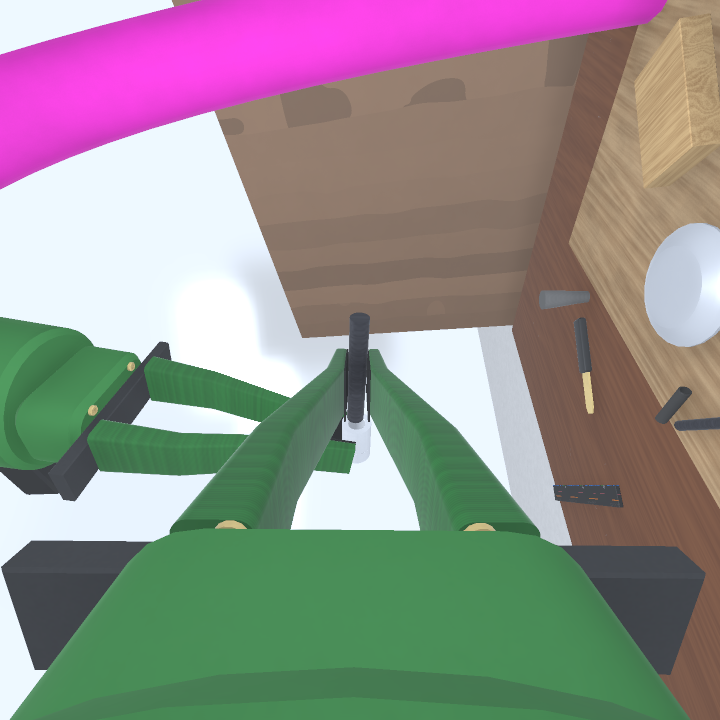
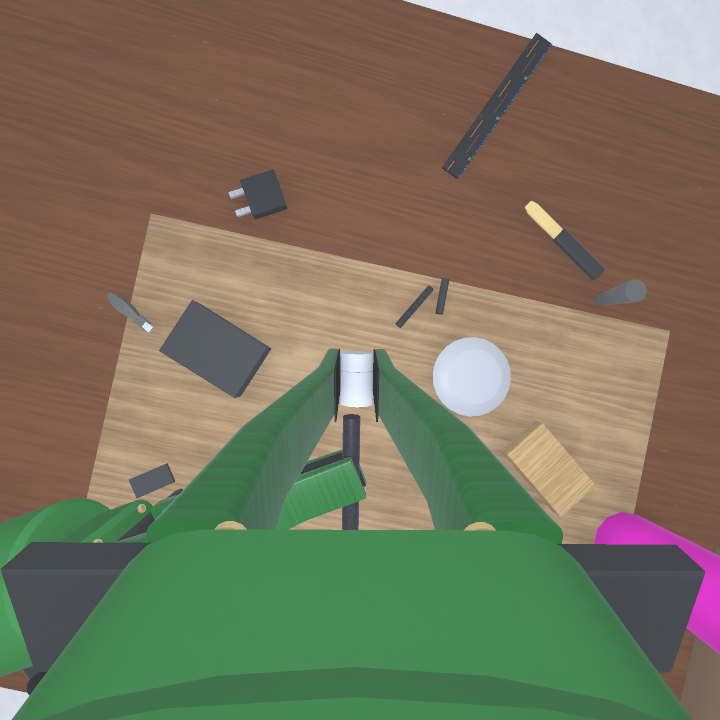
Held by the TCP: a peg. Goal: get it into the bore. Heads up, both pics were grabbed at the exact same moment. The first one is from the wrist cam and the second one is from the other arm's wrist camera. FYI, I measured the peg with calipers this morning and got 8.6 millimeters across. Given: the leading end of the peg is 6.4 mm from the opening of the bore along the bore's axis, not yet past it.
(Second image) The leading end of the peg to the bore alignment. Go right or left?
Right
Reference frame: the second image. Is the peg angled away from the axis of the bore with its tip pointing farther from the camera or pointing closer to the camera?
Closer
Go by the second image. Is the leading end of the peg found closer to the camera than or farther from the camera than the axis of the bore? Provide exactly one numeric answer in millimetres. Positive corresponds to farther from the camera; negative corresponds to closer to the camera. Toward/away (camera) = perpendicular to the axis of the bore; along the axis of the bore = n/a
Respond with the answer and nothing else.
-1
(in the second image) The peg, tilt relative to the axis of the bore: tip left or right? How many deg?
0°
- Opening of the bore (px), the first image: (356, 422)
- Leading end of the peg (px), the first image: (355, 417)
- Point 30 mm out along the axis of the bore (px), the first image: (357, 379)
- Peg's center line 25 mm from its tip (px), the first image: (357, 380)
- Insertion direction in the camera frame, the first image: [-0.01, 0.78, 0.62]
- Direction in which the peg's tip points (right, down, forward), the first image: [-0.04, 0.78, 0.62]
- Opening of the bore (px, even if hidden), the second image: (356, 403)
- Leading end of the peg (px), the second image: (351, 416)
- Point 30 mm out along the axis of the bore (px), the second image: (355, 462)
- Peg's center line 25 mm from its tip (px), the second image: (351, 465)
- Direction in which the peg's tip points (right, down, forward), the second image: [0.01, -0.99, -0.15]
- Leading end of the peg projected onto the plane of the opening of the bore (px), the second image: (351, 403)
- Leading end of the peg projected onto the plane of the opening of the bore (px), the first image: (355, 425)
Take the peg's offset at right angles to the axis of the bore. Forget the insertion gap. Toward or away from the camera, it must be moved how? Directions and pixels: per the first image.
Away from the camera
